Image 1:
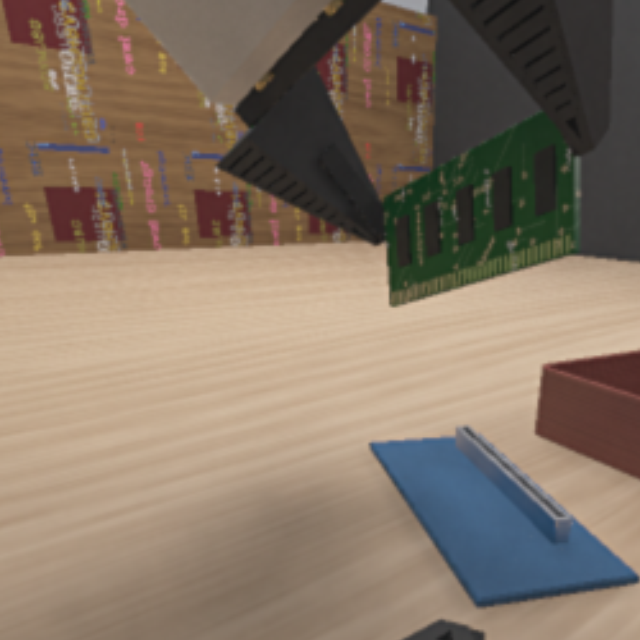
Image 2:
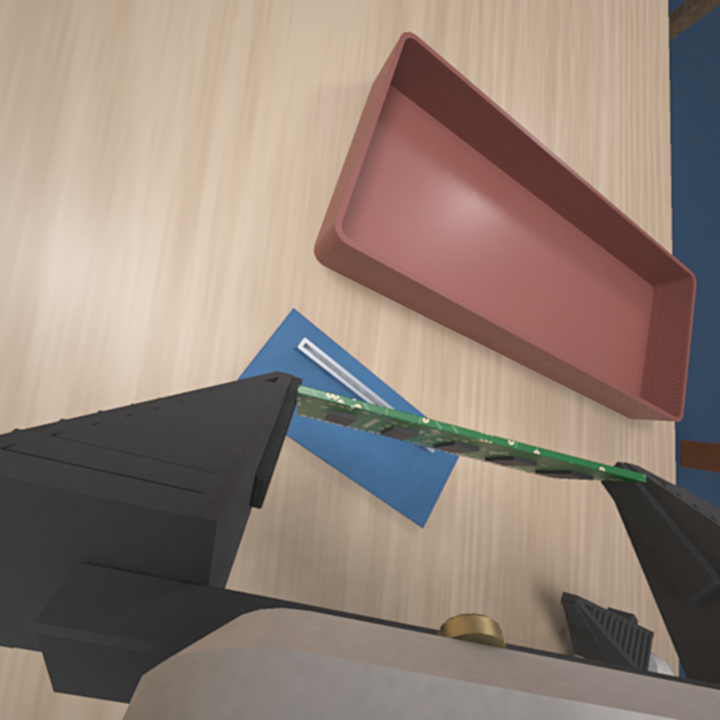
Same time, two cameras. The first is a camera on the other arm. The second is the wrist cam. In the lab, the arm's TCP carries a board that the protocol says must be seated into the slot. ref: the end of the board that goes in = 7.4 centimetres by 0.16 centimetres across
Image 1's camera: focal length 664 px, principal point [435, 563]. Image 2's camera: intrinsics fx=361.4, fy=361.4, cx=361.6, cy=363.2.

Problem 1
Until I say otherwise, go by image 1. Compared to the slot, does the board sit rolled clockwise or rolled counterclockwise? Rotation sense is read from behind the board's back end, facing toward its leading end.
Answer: Counterclockwise

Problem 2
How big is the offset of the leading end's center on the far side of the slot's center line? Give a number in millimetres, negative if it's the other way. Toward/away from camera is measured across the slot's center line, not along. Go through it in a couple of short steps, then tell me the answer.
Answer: Image 1: leading end at [469, 284], slot at [505, 465]
Image 2: leading end at [427, 444], slot at [373, 399]
Let g be the gap along the axis, d the offset away from image 1's camera, and s the offset to the right in image 1
s ≈ -14.3 mm
In image 1 it looks 46.1 mm out along the axis: 0.93 g + 0.36 d + 0.01 s = 46.1
In image 2 it looks 12.1 mm across the axis (down is positive): -0.83 d - 0.55 s = 12.1
Solving: g = 51.7 mm, d = -5.1 mm
Final answer: -5.1

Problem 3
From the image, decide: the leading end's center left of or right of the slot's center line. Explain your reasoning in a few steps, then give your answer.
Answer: Leading end at [469, 284], slot at [505, 465]
Gap along the axis ≈ 51.7 mm
Pushed straight in, it lands at [458, 468]
Its miss has a component of 46.7 px left
Scale that way ≈ 3.28 px/mm
Offset = 46.7 / 3.28 = 14.2 mm
Final answer: Left

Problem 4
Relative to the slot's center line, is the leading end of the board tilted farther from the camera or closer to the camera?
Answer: Closer

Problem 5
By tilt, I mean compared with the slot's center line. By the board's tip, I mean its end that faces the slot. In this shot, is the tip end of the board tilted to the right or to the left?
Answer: It's tilted to the right.

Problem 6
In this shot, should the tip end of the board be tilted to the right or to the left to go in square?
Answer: It should be tilted to the left.
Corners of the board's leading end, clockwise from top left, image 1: [392, 306], [569, 254], [574, 254], [397, 307]
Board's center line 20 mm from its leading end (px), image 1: [466, 202]
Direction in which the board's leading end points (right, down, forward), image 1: [0.05, 0.98, 0.21]
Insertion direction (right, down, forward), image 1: [-0.04, 0.87, 0.50]
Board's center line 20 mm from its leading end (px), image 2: [458, 440]
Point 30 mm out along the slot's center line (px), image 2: [412, 400]
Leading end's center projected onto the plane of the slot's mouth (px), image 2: [352, 428]

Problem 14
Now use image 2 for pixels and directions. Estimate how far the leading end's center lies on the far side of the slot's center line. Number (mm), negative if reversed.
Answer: -8.0

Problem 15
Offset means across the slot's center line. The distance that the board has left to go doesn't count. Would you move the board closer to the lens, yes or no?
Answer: No
